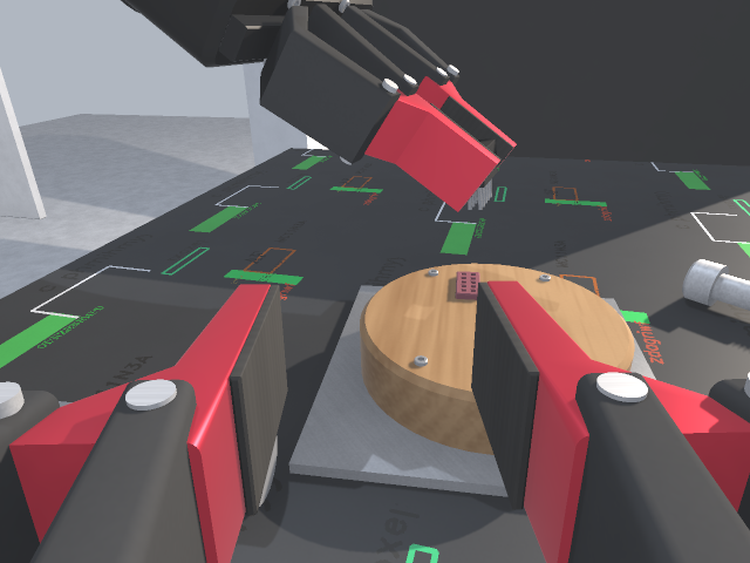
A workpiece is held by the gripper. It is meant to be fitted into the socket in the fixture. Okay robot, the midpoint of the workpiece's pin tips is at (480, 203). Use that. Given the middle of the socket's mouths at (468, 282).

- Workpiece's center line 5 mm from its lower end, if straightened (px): (481, 189)
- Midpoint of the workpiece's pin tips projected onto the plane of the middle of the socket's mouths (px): (474, 286)
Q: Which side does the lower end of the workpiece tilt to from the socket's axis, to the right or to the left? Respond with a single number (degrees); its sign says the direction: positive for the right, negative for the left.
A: 6
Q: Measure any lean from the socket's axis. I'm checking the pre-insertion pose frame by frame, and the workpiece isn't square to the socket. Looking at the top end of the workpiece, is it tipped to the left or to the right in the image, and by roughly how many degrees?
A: To the left, about 6°
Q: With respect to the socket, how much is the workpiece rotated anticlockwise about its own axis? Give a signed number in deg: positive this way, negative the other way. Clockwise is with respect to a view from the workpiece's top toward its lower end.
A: -15
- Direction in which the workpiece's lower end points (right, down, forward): [0.13, 0.90, 0.41]
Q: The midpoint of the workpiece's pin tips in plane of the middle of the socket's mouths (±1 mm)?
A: No
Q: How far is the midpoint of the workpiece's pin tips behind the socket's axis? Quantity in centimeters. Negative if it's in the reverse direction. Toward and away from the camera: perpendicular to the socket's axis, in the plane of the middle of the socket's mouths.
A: -0.3
